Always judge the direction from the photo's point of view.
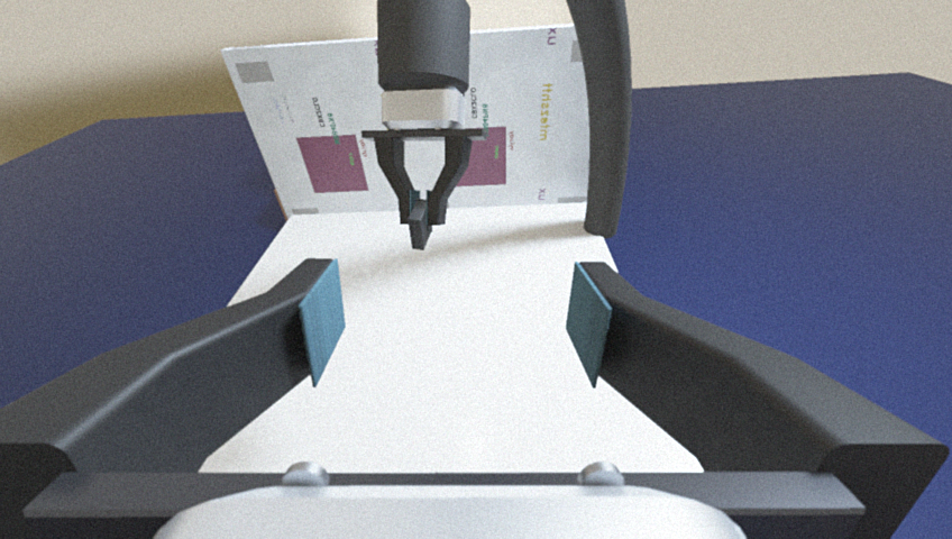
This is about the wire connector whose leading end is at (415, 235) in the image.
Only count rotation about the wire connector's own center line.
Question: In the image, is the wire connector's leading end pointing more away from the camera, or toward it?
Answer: Toward

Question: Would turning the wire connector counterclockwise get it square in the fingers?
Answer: Yes
